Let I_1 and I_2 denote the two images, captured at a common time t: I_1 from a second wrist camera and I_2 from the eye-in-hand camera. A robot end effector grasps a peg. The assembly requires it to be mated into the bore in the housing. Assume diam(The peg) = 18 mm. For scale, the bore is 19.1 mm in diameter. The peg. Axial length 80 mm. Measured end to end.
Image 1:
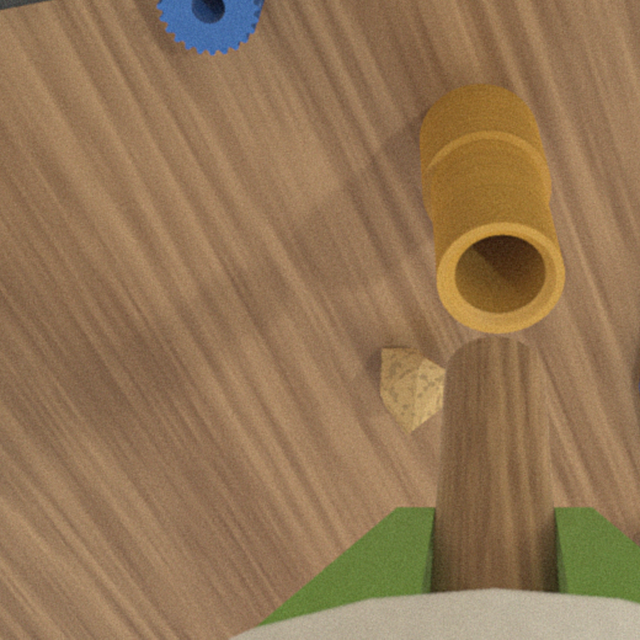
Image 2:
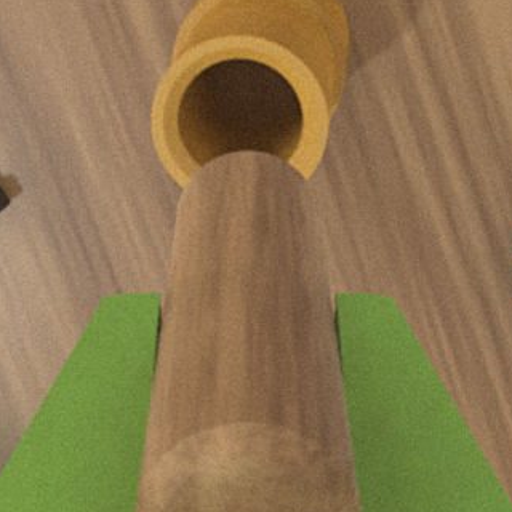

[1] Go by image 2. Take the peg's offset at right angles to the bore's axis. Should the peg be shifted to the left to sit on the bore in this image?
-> Yes
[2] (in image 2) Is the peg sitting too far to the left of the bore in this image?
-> No
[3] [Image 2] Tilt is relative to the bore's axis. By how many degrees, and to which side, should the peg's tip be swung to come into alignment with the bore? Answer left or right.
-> 4 degrees, right
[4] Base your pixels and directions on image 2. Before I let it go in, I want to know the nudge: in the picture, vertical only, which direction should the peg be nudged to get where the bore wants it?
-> Up
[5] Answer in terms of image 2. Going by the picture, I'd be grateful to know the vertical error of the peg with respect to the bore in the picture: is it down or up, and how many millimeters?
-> Down, 2.9 mm
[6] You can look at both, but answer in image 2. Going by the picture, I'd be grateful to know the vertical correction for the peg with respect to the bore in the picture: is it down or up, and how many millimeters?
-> Up, 2.9 mm
